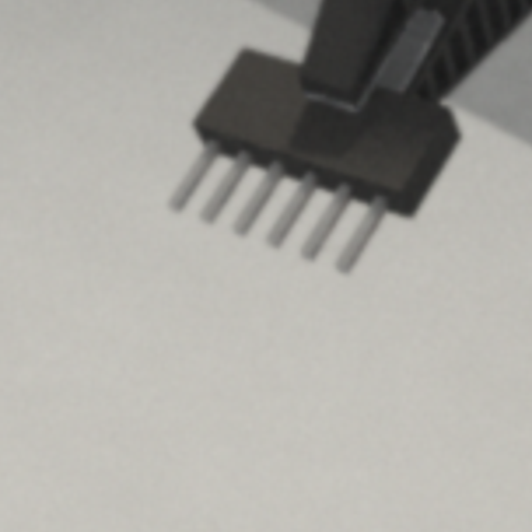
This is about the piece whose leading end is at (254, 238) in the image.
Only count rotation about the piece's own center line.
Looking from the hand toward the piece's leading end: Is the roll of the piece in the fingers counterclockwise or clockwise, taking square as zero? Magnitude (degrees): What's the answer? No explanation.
clockwise, 5°
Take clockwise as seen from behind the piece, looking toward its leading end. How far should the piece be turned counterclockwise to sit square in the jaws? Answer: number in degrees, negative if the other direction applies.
+5
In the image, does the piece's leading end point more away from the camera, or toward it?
toward
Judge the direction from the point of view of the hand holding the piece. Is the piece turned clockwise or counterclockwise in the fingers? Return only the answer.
clockwise
